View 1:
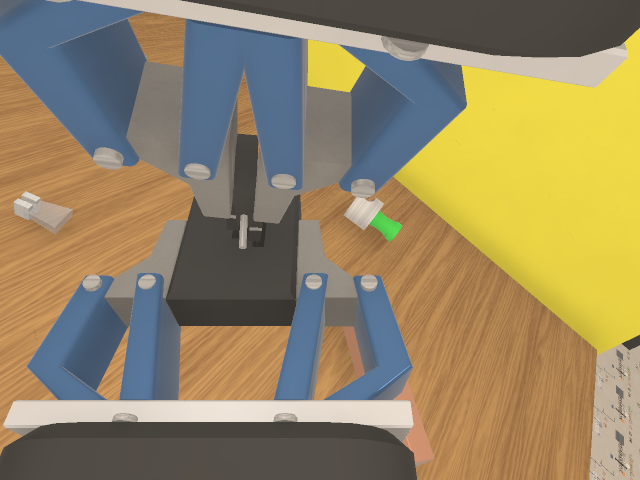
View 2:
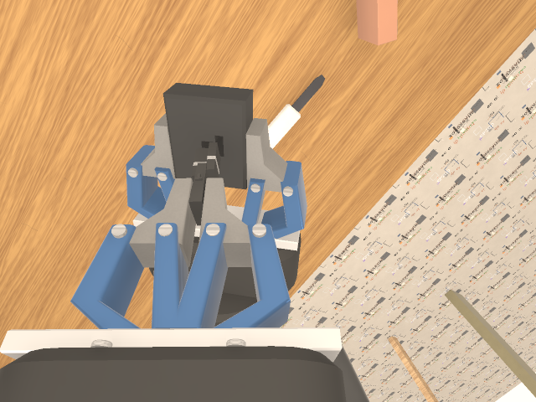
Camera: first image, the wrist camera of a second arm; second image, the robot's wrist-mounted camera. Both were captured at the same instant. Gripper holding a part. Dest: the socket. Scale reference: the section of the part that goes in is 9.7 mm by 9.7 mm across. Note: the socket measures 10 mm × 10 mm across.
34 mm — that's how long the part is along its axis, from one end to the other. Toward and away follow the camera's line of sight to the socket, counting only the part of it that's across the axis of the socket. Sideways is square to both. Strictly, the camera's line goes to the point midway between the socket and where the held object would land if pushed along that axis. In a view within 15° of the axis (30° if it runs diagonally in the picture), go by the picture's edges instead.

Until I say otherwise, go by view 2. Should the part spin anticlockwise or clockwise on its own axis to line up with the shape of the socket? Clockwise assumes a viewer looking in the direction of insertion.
clockwise

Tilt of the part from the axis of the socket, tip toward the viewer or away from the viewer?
toward

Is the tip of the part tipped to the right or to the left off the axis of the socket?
left
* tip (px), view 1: (244, 226)
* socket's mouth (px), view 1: (248, 234)
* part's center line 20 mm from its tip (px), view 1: (245, 193)
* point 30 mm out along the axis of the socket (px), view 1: (233, 155)
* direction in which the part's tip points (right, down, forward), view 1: [-0.18, 0.39, 0.91]
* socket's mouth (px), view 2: (212, 145)
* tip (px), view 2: (207, 150)
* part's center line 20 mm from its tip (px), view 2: (203, 186)
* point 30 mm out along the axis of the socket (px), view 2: (188, 181)
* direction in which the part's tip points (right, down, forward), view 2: [-0.01, -0.80, 0.61]
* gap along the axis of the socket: 4.2 mm
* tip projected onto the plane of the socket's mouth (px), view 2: (210, 146)
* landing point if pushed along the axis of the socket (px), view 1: (245, 235)

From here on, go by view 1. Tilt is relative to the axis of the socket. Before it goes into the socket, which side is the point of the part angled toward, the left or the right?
It's angled toward the left.

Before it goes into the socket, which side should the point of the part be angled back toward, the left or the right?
It should be angled back toward the right.
